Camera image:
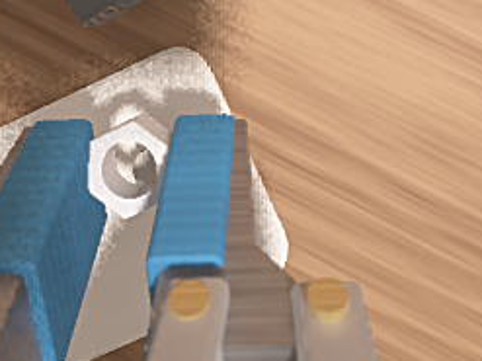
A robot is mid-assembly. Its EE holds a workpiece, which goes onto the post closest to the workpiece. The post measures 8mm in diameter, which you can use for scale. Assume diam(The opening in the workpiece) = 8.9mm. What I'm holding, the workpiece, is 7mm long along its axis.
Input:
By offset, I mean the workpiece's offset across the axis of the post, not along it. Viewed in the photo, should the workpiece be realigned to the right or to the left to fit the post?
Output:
Left
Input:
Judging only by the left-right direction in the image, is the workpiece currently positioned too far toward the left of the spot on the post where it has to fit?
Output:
No
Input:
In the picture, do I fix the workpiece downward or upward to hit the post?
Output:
Fix it downward in the picture.
